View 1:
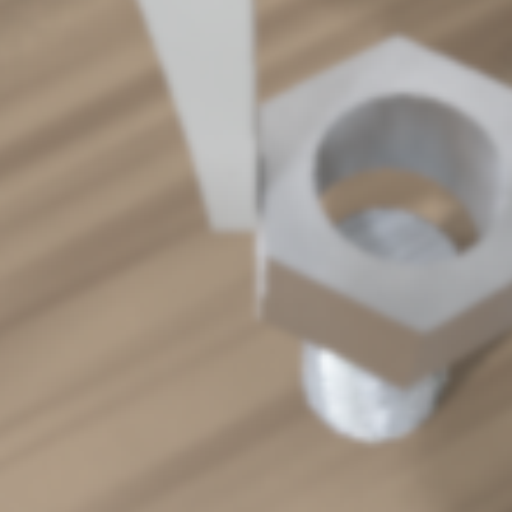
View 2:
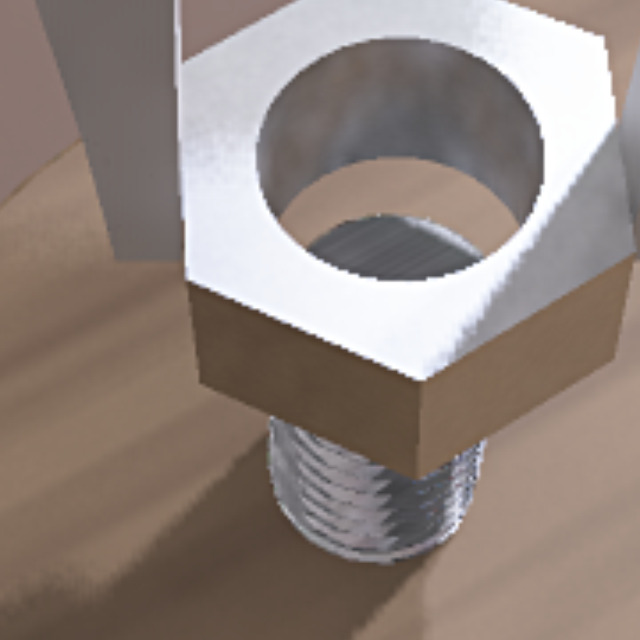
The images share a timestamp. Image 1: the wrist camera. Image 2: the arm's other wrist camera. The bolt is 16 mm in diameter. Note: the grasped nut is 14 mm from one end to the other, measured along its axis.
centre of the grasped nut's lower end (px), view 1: (392, 246)
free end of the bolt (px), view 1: (386, 274)
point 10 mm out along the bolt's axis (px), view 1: (393, 225)
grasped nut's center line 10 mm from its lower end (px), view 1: (405, 196)
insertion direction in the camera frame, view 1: [0.00, 0.50, 0.87]
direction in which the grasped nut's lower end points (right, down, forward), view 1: [-0.06, 0.48, 0.88]
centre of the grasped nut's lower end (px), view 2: (397, 270)
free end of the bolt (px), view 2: (394, 311)
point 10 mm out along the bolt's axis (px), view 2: (404, 237)
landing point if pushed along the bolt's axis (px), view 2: (391, 311)
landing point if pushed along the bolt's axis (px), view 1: (388, 274)
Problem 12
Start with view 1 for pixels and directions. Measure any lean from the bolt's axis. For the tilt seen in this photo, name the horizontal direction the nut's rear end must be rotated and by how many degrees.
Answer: Left, 3°
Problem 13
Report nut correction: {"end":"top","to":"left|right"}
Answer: {"end":"top","to":"left"}
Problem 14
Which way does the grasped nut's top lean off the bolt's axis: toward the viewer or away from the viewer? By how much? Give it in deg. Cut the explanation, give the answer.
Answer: toward, 1°
